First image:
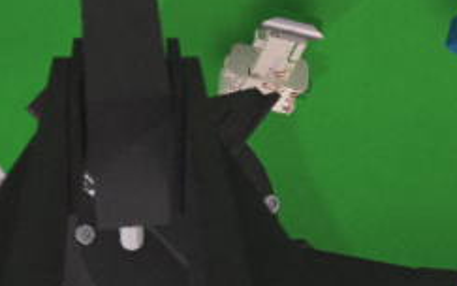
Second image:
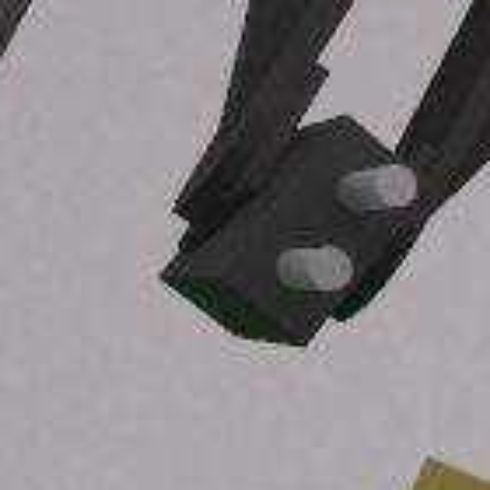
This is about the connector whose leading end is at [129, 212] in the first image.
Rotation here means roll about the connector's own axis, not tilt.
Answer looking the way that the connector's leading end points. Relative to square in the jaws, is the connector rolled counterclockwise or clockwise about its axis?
Counterclockwise

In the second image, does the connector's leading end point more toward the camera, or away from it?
Toward

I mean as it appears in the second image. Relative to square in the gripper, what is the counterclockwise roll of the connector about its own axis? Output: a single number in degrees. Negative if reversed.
-4.4

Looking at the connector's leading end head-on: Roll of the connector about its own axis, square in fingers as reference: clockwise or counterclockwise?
Clockwise
